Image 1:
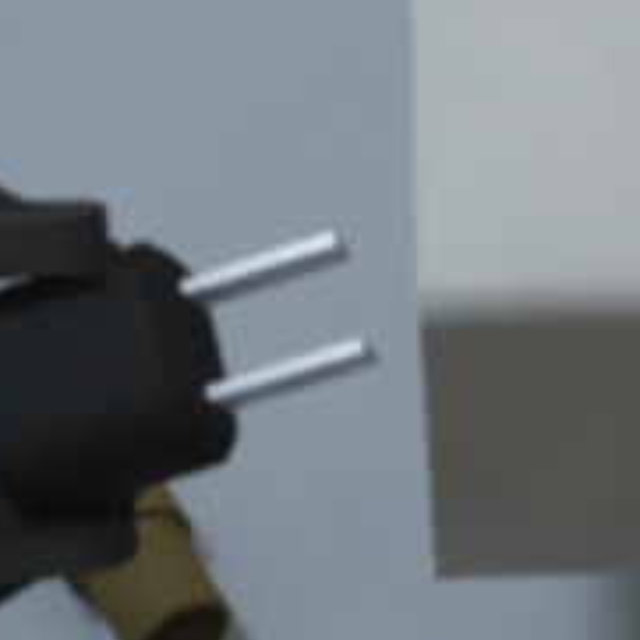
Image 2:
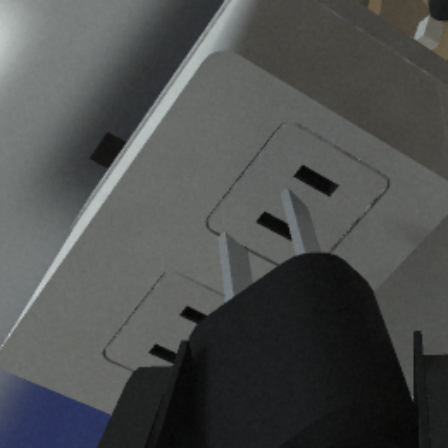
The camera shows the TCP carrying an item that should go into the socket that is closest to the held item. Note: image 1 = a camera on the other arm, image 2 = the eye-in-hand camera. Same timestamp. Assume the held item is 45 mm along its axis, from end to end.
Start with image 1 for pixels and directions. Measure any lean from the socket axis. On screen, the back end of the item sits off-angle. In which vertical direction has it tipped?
Down
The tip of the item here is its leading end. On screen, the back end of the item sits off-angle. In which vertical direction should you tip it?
Up
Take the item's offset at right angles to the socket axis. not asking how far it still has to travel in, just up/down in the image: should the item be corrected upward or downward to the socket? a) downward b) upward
a
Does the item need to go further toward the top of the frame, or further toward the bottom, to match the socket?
Further toward the bottom
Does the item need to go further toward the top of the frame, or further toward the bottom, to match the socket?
Further toward the bottom
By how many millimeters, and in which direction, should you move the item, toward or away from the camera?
3.8 mm away from the camera
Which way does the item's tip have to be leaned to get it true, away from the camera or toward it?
Away
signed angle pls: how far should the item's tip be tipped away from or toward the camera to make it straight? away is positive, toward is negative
+7°
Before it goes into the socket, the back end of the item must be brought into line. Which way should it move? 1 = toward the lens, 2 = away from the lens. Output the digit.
1
